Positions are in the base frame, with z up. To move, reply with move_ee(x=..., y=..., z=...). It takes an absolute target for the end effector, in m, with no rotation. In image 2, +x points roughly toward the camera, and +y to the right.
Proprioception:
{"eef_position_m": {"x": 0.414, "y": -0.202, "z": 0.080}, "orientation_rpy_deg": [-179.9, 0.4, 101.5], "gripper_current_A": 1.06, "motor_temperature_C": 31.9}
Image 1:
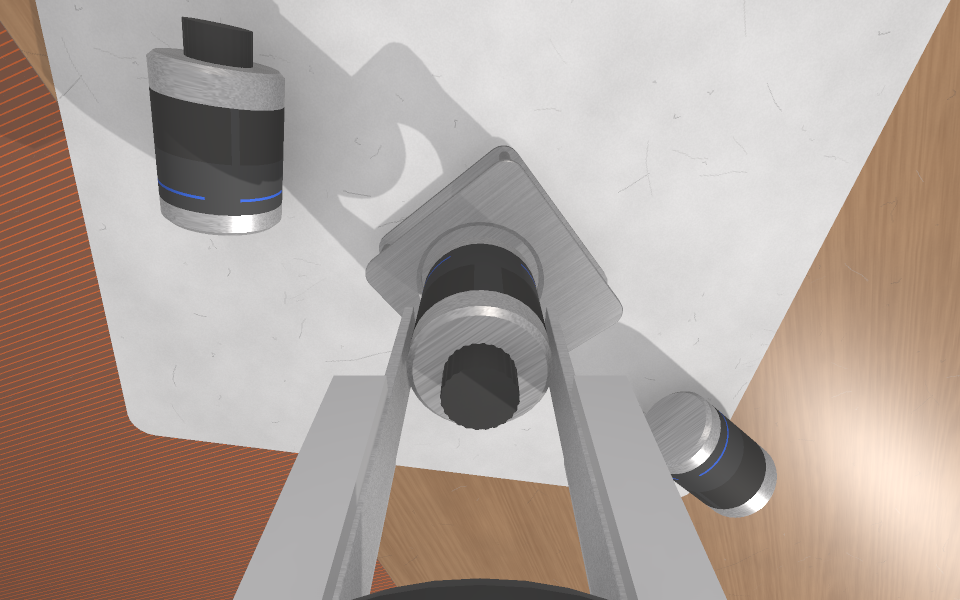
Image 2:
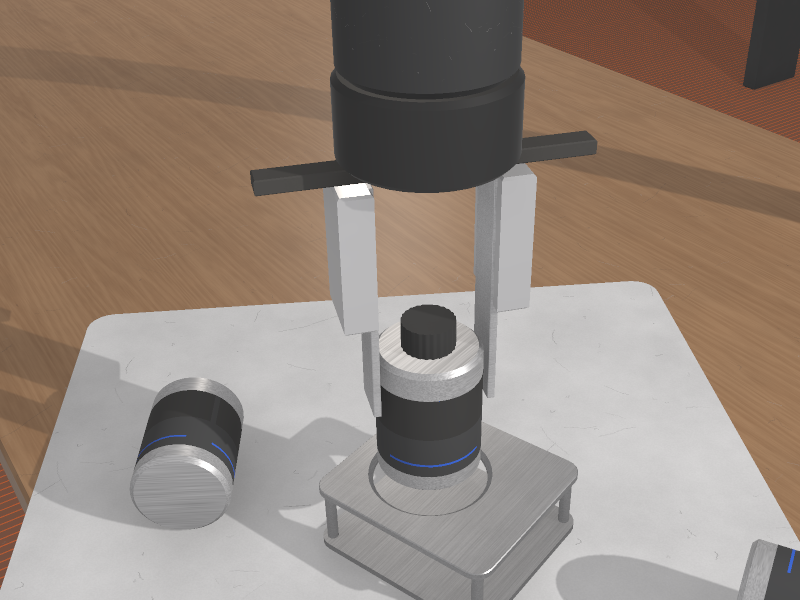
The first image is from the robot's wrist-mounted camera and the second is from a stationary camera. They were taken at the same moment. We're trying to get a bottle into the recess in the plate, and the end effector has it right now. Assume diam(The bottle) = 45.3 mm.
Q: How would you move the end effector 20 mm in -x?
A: move_ee(x=0.394, y=-0.202, z=0.080)
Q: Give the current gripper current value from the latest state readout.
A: 1.06 A
